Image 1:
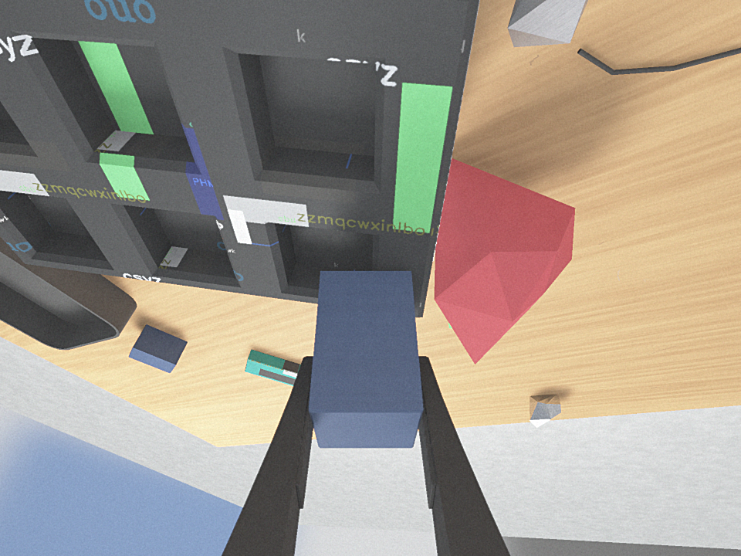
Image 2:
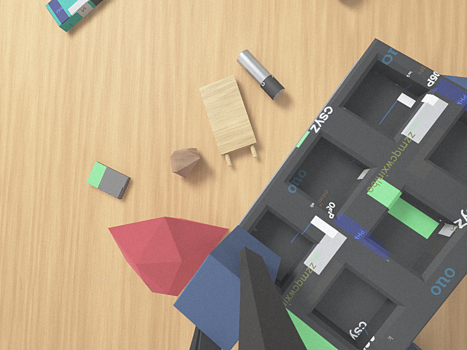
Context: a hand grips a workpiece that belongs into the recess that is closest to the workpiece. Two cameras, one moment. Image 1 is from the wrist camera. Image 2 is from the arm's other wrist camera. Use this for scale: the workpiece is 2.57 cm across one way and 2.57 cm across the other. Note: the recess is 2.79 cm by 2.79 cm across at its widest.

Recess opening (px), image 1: (325, 267)
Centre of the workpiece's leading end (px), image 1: (365, 296)
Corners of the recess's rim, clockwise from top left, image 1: (272, 227), (371, 239), (370, 301), (286, 290)
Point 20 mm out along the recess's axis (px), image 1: (308, 322)
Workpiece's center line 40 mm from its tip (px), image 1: (365, 426)
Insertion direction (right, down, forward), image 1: [0.16, -0.75, 0.64]
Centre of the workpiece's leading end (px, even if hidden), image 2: (244, 260)
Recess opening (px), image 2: (274, 249)
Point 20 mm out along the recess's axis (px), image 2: (273, 260)
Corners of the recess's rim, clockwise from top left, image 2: (267, 210), (314, 244), (280, 289), (235, 254)
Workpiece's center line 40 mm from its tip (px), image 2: (219, 302)
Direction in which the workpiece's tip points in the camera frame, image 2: [0.28, -0.07, 0.96]
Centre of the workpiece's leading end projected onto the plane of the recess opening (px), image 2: (245, 259)
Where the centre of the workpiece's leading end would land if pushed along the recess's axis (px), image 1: (367, 290)
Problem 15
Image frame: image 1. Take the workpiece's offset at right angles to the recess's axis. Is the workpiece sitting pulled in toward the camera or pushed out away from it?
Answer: Pushed out away from the camera, 5.9 mm.
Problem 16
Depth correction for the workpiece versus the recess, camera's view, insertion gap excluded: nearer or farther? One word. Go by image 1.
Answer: nearer
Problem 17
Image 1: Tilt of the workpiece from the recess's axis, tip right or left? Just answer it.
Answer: Left
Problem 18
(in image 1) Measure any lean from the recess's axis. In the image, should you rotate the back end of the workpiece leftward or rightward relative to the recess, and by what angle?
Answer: Leftward, 10°
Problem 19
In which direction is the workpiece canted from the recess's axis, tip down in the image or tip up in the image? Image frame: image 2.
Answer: Up
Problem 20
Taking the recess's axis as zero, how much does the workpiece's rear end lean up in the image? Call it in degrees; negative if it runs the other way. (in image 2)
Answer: -7
